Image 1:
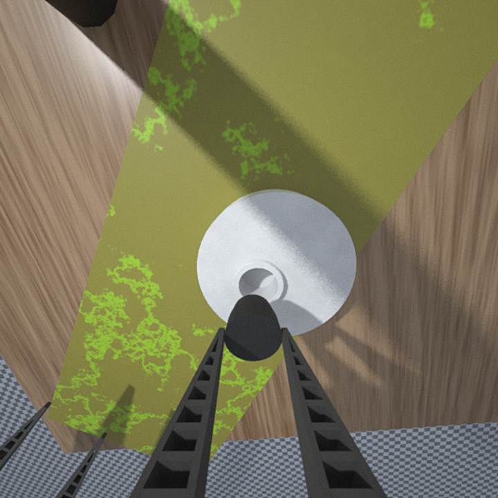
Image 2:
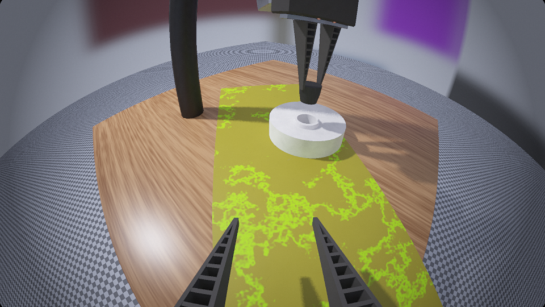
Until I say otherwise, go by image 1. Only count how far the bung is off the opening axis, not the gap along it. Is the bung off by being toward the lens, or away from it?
Away from the lens, 1.8 mm.

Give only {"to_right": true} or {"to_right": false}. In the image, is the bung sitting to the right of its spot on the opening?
{"to_right": false}

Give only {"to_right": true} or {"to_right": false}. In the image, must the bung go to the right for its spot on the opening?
{"to_right": true}

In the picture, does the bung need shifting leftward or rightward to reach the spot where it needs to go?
It needs shifting rightward.
